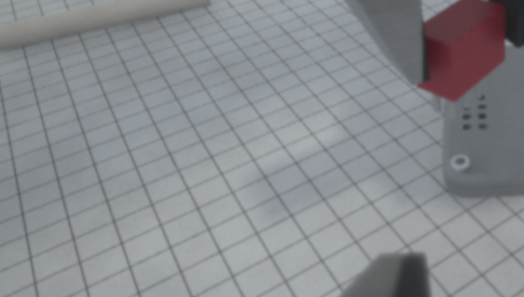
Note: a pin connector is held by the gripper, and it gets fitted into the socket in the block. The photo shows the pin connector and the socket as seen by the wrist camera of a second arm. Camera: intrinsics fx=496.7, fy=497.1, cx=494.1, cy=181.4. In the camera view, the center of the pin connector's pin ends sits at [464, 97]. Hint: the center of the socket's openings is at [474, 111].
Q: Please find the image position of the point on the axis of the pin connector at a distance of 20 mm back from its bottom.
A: [459, 25]

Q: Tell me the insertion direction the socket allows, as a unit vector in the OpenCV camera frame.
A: [0.01, 0.70, 0.72]

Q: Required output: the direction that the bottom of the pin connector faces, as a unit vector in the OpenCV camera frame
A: [0.01, 0.70, 0.72]

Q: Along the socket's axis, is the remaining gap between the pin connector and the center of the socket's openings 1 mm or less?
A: No

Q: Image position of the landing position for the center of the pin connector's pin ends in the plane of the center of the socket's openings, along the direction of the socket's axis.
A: [468, 166]

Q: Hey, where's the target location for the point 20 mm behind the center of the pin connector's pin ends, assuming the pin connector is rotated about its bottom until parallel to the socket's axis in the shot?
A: [459, 25]

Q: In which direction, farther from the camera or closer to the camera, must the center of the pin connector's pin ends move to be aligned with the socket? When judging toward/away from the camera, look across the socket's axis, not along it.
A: Farther

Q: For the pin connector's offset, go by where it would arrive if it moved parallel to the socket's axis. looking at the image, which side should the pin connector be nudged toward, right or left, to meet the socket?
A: right

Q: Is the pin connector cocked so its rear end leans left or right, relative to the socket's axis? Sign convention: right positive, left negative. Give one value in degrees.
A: 0

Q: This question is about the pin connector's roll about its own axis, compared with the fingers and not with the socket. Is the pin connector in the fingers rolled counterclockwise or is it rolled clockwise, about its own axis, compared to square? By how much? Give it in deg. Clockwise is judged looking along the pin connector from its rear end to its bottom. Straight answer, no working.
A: Counterclockwise, 23°

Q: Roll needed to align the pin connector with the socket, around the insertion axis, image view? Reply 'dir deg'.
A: ccw 37
